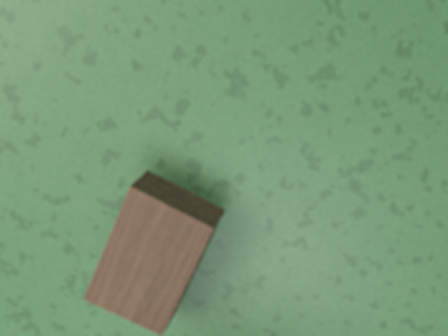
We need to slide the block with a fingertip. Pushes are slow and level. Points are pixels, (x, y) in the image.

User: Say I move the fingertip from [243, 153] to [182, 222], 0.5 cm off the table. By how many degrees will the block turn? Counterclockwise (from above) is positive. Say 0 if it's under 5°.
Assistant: 0
